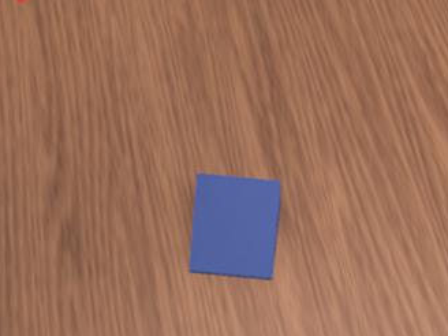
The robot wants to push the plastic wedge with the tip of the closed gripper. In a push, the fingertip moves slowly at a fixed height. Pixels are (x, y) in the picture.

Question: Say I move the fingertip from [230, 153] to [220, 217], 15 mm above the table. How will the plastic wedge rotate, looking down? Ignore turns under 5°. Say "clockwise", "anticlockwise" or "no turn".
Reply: anticlockwise
